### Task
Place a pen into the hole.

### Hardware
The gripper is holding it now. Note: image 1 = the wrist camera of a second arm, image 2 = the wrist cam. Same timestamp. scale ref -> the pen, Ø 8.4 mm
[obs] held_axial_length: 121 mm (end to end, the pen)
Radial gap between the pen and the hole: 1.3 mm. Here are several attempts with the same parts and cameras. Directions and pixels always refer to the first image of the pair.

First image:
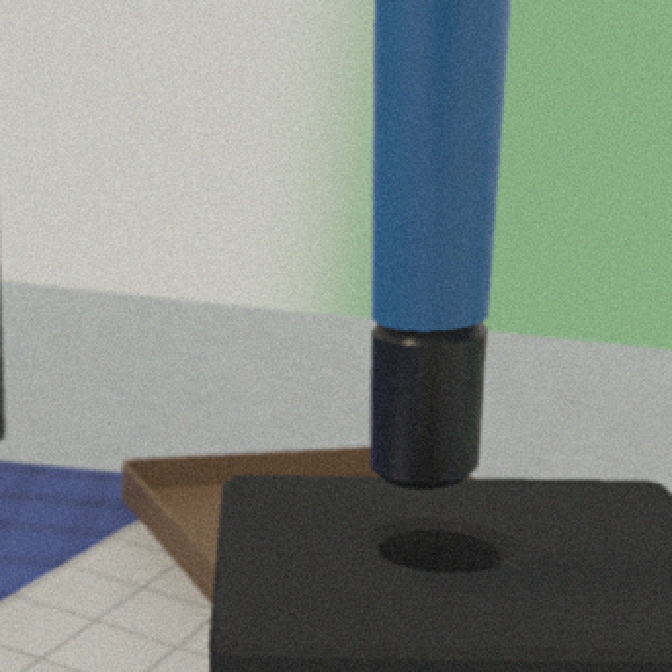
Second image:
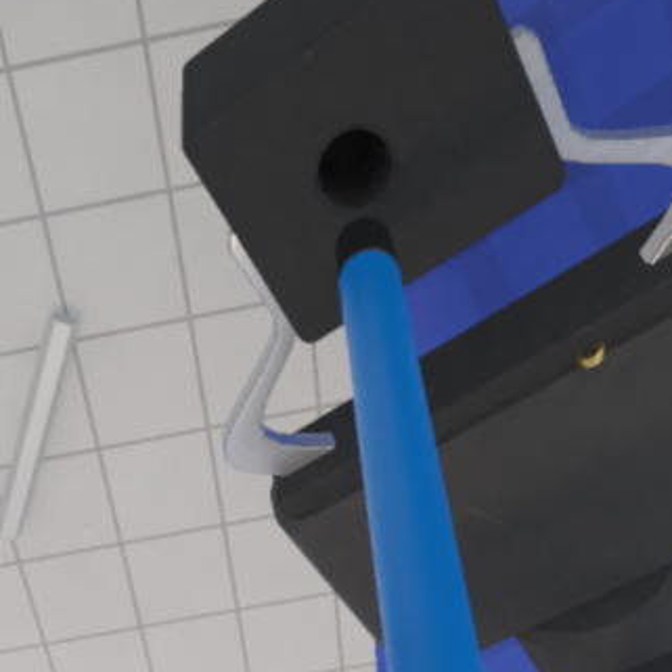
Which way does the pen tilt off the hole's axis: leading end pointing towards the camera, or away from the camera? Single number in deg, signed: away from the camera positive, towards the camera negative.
3
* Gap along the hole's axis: 0.0086 m

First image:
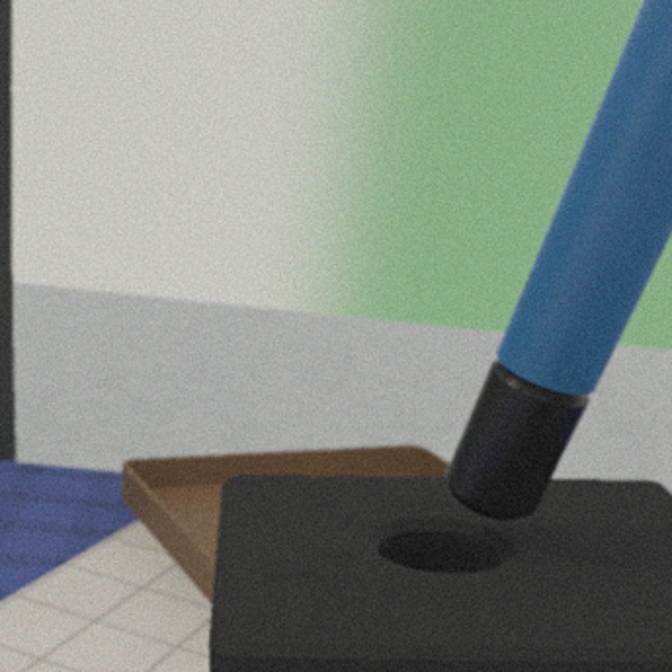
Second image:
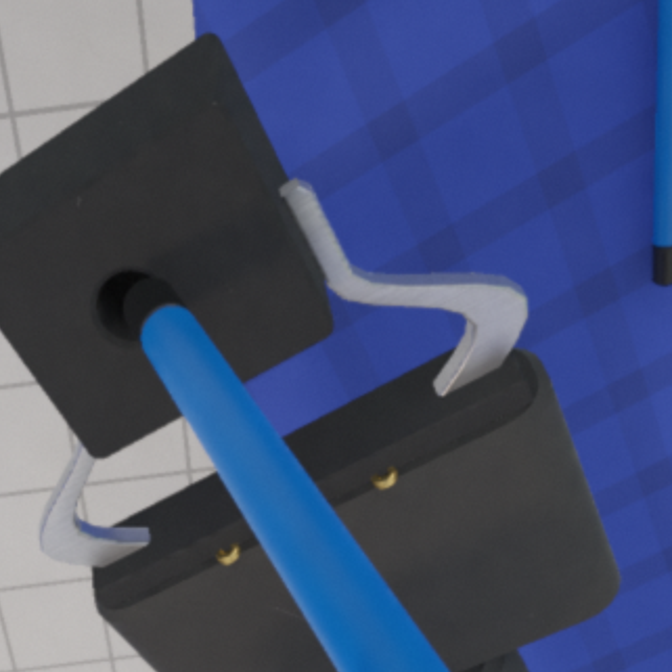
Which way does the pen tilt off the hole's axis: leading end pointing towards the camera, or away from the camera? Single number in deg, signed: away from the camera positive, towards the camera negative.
5
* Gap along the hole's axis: 0.0038 m

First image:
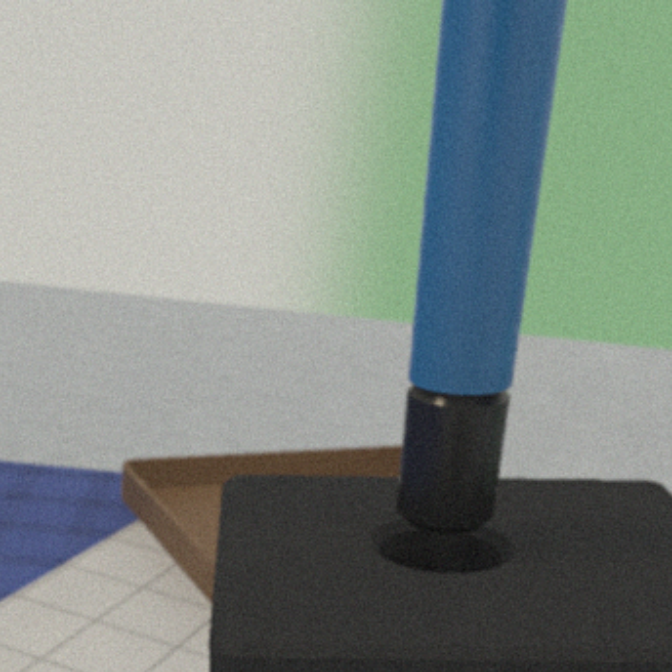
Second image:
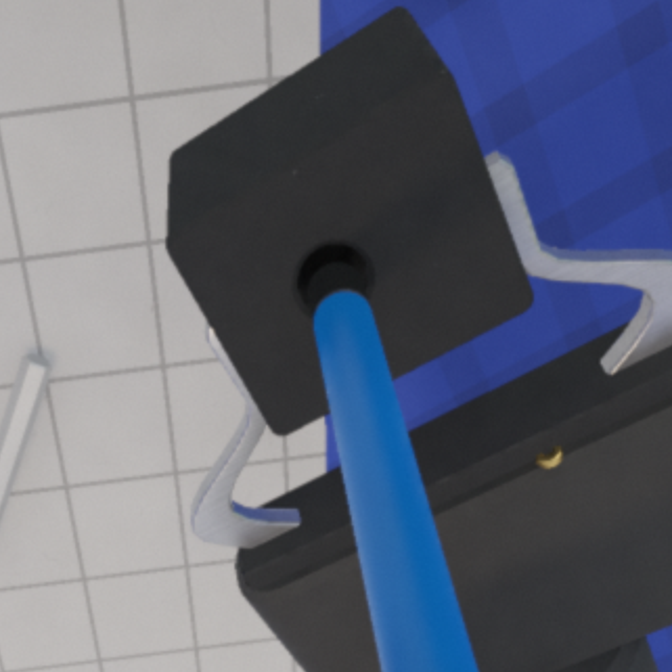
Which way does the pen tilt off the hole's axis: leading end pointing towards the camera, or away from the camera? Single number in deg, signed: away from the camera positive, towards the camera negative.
0
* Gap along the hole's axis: 0.0022 m

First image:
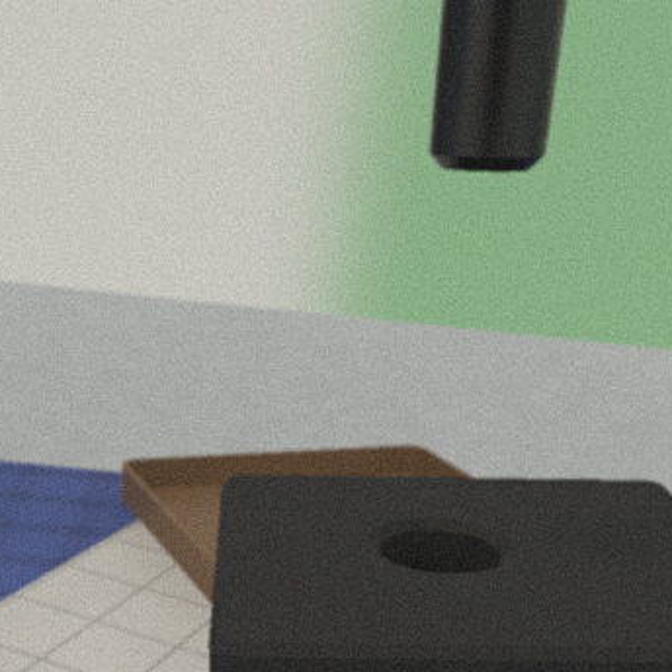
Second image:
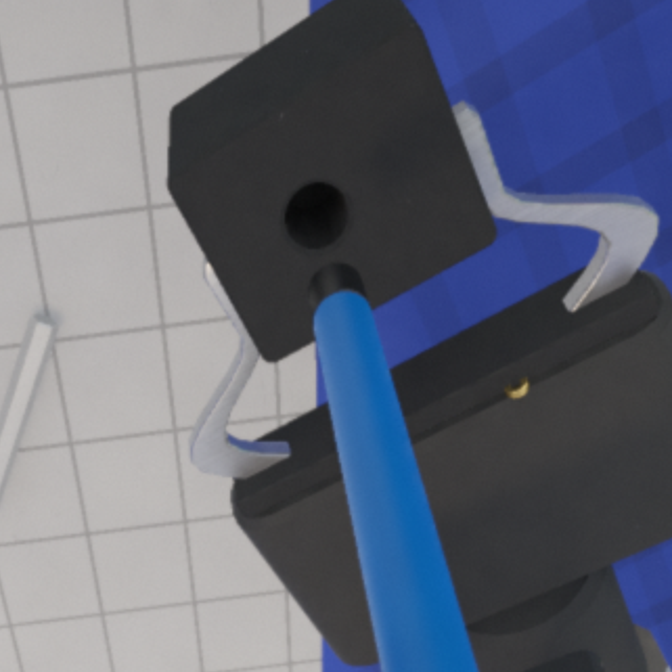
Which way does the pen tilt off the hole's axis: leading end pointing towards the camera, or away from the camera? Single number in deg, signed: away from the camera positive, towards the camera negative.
0
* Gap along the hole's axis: 0.0296 m

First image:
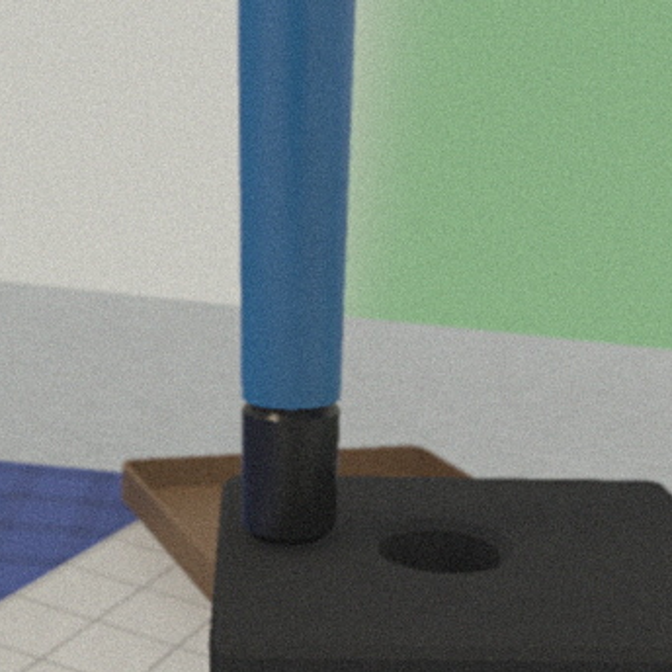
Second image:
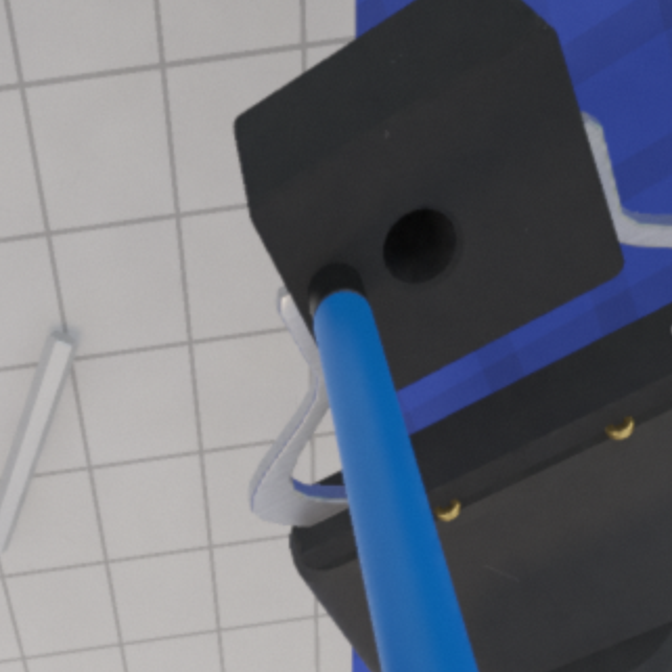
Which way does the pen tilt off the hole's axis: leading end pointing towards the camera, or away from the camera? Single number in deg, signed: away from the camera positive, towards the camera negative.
-2
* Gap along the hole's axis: 0.0003 m

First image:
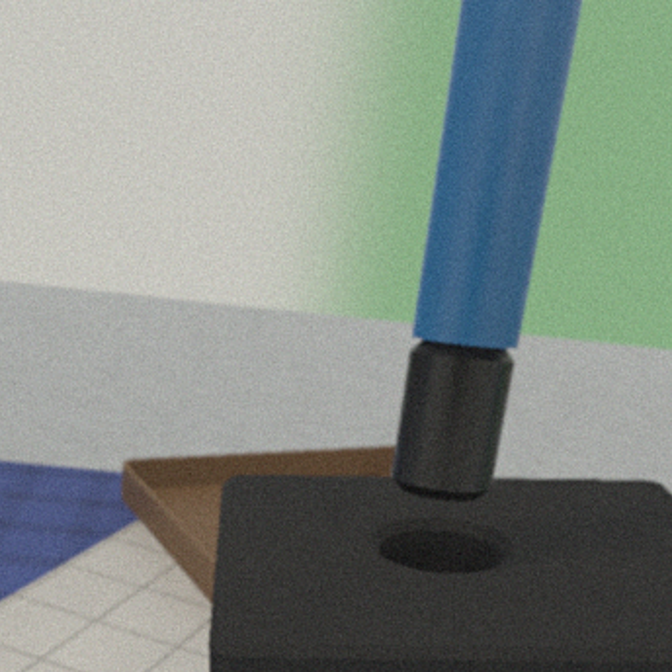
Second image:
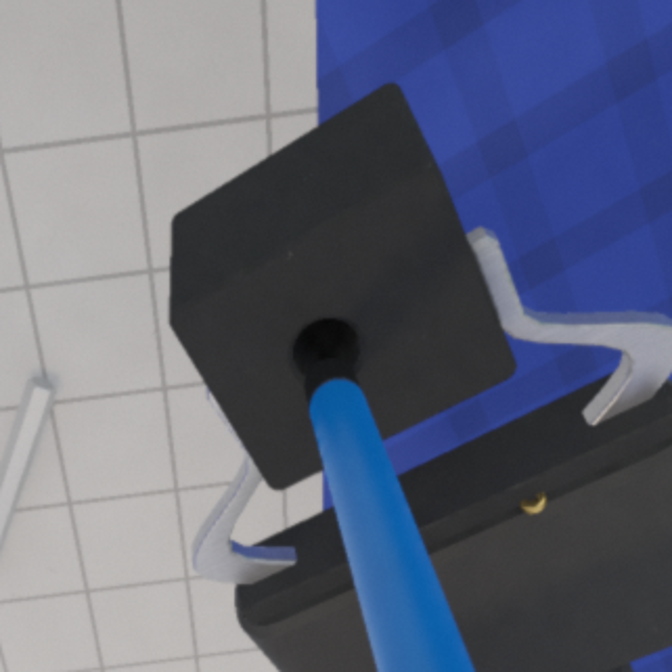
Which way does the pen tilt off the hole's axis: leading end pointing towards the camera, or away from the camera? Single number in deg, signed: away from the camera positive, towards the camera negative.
-10
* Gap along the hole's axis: 0.0055 m
